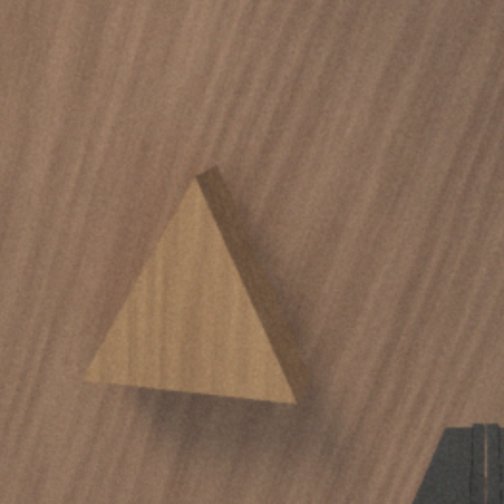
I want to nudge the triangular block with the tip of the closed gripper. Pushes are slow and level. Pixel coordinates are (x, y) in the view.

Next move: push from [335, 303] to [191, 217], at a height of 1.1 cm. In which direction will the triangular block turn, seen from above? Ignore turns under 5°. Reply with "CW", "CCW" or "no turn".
CCW
